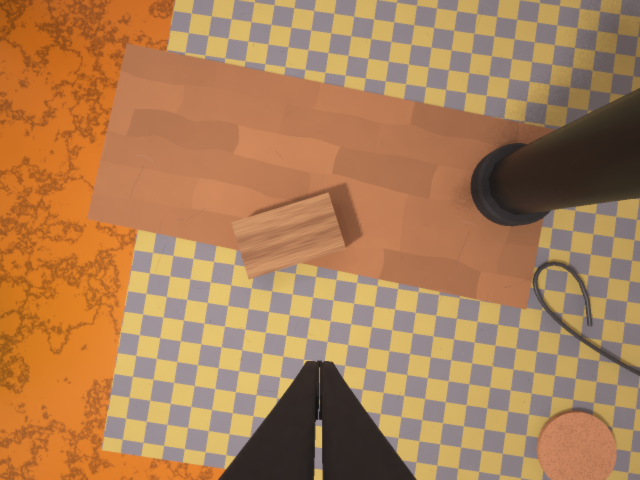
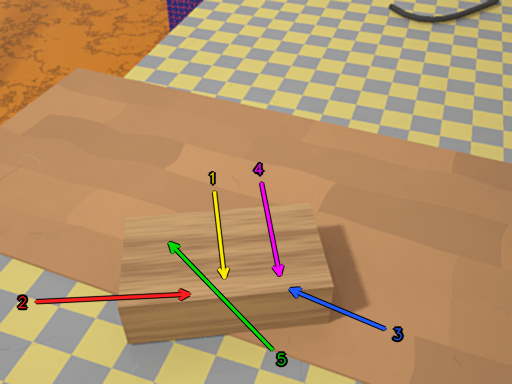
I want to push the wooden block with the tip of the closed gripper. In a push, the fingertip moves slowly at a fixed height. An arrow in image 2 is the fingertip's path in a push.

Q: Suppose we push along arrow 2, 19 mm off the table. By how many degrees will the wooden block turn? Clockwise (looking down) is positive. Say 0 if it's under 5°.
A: -13

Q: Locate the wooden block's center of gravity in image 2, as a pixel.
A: [224, 269]
